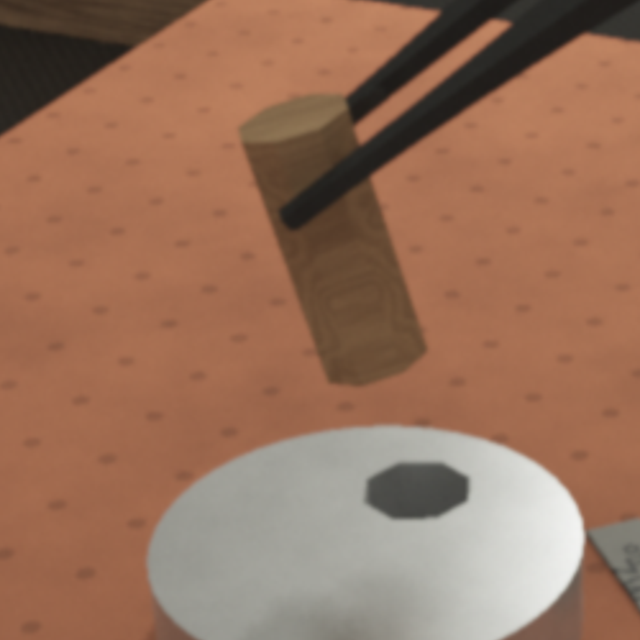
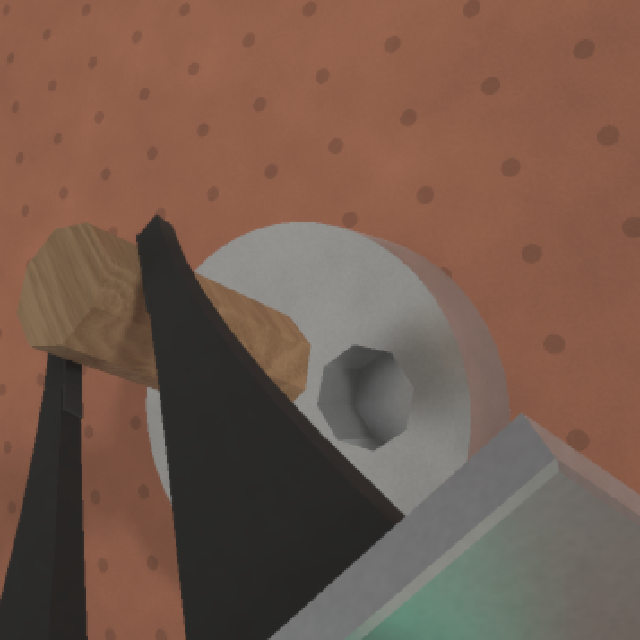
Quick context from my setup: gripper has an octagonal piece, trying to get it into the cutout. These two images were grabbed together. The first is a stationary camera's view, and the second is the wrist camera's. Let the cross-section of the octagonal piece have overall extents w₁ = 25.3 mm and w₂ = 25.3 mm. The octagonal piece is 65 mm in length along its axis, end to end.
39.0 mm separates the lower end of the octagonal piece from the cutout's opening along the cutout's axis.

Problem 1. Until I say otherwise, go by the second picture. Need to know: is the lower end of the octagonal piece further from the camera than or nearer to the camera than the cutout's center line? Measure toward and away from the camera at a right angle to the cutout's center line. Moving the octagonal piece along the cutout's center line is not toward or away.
further
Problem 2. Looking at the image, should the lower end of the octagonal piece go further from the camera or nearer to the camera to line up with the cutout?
nearer
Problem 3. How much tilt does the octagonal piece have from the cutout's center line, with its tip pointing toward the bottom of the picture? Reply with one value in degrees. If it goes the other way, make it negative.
13
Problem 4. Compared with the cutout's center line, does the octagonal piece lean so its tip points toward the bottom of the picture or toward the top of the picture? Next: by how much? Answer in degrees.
13 degrees down
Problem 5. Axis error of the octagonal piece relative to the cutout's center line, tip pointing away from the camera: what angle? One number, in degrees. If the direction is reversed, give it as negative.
-6
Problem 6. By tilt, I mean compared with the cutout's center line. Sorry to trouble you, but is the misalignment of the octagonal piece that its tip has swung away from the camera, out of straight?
No
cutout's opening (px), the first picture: (417, 489)
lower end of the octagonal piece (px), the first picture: (376, 358)
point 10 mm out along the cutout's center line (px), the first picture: (415, 456)
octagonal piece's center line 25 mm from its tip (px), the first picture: (345, 268)
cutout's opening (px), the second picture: (363, 397)
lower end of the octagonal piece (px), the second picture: (265, 367)
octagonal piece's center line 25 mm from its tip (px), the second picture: (194, 339)
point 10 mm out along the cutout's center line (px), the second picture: (344, 396)
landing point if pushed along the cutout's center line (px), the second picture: (346, 372)
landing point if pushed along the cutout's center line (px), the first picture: (384, 491)
